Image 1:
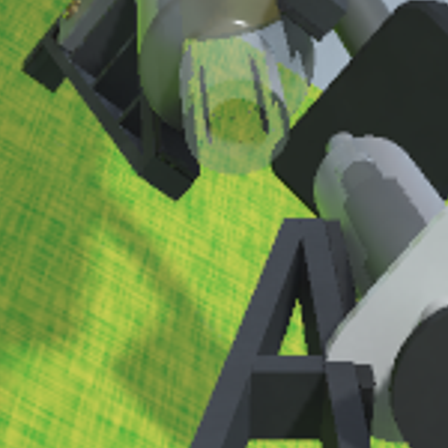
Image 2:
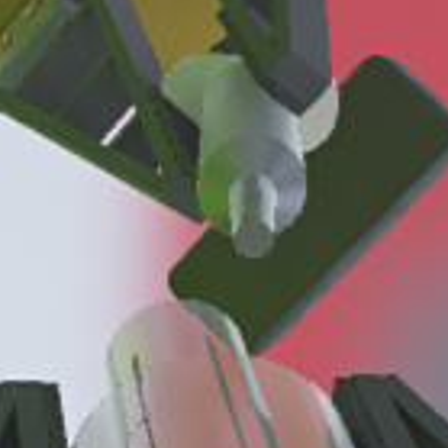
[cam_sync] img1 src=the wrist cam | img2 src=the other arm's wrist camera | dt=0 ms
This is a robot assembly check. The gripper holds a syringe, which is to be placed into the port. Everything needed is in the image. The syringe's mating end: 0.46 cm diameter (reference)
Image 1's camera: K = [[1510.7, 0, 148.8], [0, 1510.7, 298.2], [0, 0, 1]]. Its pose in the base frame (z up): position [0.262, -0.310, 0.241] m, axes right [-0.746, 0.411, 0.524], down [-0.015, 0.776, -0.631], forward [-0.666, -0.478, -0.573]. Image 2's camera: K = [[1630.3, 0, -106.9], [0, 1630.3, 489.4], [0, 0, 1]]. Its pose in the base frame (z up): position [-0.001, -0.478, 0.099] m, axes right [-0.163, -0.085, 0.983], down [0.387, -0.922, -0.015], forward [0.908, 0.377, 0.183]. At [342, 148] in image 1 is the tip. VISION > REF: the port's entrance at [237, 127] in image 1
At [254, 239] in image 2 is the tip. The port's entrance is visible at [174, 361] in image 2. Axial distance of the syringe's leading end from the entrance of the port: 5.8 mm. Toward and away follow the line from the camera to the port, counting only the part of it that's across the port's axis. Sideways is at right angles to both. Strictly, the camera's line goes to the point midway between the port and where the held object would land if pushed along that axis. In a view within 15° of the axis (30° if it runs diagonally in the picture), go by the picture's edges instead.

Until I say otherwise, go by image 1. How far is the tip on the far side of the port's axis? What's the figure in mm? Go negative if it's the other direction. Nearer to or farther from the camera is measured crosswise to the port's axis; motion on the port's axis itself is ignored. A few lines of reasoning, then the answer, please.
Tip at [342, 148], port at [237, 127]
Gap along the axis ≈ 5.8 mm
Pushed straight in, it lands at [336, 127]
Its miss has a component of 22.9 px away from the camera
Scale that way ≈ 7.35 px/mm
Offset = 22.9 / 7.35 = 3.1 mm
Final answer: 3.1

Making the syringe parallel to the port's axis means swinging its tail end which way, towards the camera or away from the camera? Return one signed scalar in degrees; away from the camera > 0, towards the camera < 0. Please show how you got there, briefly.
If it were straight, the syringe would be seen about 27° from end-on
It's seen about 15° from end-on
Its tail end leans 27 - 15 = 12° towards the camera, so its tip points away from the camera
Final answer: 12
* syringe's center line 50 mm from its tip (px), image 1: [415, 271]
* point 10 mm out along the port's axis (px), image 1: [242, 163]
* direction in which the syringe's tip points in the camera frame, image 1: [-0.01, -0.31, 0.95]
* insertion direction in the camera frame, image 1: [-0.02, -0.52, 0.86]
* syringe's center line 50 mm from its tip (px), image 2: [248, 126]
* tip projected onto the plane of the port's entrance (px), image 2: [265, 265]
